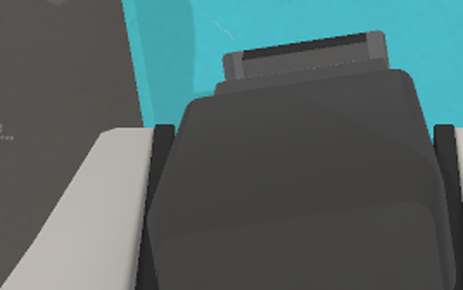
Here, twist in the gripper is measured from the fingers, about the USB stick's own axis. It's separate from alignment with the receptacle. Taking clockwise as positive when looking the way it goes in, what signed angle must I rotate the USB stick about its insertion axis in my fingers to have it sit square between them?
9°

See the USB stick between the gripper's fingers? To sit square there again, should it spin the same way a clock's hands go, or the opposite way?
It should spin the same way as a clock's hands, by 9°.
